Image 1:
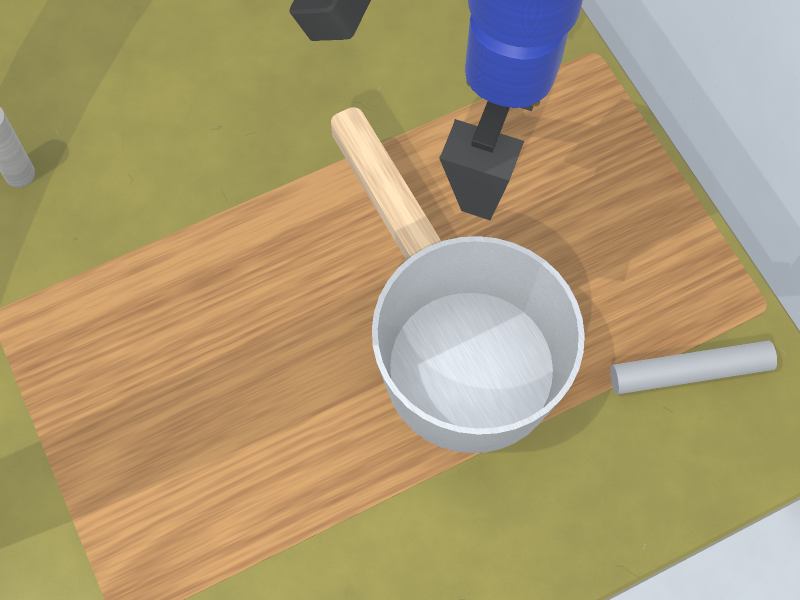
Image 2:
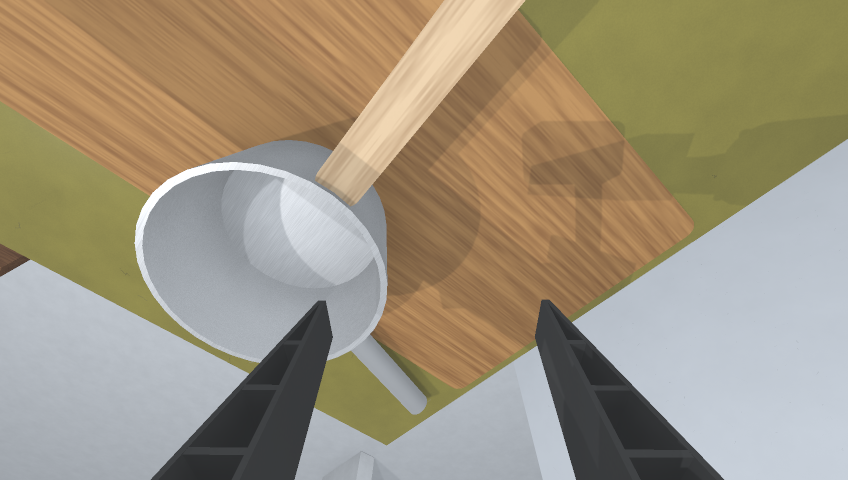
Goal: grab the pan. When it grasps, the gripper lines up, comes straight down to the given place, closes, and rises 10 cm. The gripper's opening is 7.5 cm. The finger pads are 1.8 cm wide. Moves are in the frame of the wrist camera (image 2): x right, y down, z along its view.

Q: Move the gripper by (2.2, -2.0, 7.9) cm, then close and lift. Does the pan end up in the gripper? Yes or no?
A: No

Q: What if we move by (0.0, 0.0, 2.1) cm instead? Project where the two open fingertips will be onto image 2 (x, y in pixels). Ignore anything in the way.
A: (342, 308) and (522, 307)

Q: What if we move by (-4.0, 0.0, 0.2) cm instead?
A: (220, 318) and (425, 317)

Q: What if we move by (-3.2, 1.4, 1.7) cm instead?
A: (263, 344) and (446, 344)

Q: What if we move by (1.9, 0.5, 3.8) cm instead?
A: (391, 311) and (553, 311)
